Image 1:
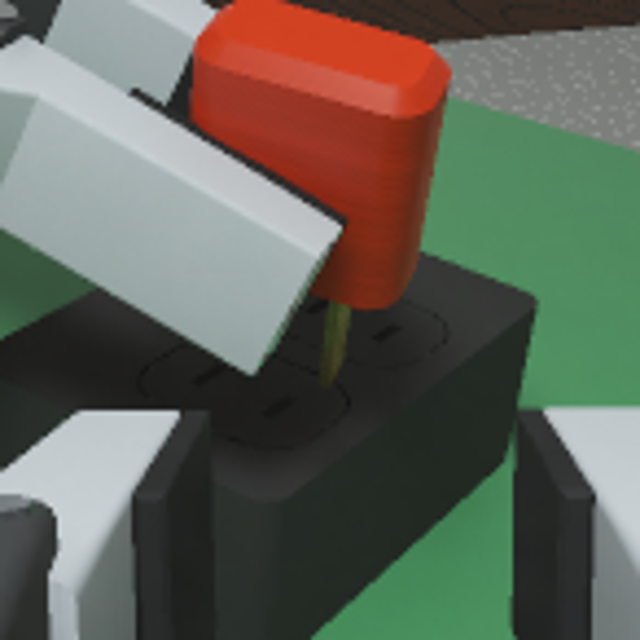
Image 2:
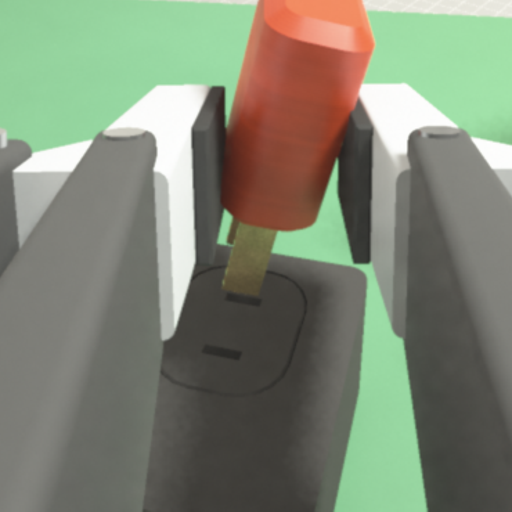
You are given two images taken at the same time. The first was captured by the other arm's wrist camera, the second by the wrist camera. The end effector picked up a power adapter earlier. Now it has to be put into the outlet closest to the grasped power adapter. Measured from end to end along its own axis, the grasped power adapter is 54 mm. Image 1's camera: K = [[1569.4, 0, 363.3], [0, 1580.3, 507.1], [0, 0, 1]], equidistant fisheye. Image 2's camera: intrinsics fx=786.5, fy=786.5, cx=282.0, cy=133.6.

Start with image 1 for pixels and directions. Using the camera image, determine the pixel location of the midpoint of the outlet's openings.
(243, 390)
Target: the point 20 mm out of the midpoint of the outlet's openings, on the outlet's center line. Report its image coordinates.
(256, 267)
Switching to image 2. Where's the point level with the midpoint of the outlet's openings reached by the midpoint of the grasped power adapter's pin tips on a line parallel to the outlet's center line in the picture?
(242, 297)
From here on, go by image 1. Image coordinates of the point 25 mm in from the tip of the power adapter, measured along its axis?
(303, 224)
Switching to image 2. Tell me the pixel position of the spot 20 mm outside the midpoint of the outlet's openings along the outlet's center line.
(228, 240)
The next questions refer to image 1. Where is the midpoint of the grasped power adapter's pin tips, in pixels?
(288, 361)
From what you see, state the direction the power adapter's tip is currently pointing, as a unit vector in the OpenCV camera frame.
[-0.11, 0.64, 0.76]
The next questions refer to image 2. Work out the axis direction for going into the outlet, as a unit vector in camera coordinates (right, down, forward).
[0.01, 0.83, 0.56]
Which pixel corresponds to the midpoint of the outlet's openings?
(232, 325)
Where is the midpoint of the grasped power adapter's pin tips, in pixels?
(241, 267)
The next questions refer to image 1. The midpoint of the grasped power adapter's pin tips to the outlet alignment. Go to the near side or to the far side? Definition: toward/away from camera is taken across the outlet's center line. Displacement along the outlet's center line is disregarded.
far side
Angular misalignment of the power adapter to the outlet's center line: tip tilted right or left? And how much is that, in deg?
0°
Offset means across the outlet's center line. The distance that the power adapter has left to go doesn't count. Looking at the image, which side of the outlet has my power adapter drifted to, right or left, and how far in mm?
Right, 6 mm
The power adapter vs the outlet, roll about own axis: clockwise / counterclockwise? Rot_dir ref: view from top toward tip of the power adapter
counterclockwise
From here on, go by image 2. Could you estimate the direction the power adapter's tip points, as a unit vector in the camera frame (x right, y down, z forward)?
[-0.24, 0.84, 0.48]
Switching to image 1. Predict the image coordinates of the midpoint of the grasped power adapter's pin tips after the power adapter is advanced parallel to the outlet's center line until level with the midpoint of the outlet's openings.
(282, 407)
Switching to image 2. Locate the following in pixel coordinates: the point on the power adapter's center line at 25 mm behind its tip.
(274, 151)
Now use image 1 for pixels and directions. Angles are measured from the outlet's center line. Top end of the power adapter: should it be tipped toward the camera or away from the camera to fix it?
away
